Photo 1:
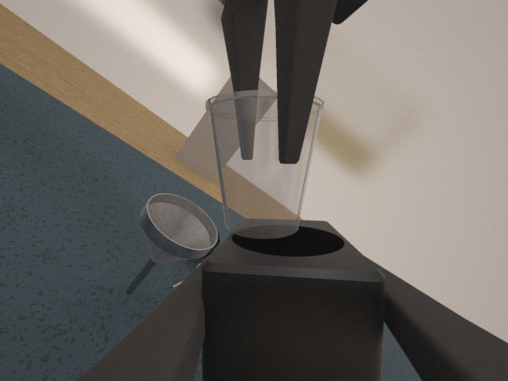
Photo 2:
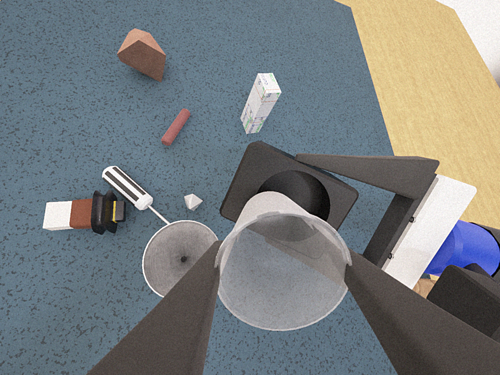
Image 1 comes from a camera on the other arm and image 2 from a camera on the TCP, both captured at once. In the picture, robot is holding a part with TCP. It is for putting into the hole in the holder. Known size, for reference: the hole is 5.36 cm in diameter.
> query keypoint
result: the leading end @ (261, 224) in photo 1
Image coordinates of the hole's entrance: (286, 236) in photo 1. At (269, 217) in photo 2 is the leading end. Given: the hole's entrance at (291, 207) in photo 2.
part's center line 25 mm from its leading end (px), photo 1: (262, 179)
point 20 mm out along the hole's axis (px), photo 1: (286, 196)
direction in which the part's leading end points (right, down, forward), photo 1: [-0.02, 0.99, 0.16]
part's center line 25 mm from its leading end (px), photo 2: (273, 234)
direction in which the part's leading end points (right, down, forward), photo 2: [-0.01, -0.25, 0.97]
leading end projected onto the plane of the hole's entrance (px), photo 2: (269, 216)
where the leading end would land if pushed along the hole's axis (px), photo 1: (261, 230)
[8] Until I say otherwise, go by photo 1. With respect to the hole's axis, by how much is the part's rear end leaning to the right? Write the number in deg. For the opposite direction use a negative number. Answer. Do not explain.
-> 1.1
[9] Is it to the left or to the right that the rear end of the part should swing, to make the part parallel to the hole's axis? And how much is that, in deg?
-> 1.1° left
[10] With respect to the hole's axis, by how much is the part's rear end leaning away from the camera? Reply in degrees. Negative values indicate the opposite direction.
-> -6.2
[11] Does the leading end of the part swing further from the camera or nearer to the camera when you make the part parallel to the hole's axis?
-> nearer
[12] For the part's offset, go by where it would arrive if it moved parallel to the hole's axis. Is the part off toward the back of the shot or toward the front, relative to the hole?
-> Toward the back
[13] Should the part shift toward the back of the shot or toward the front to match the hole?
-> Toward the front
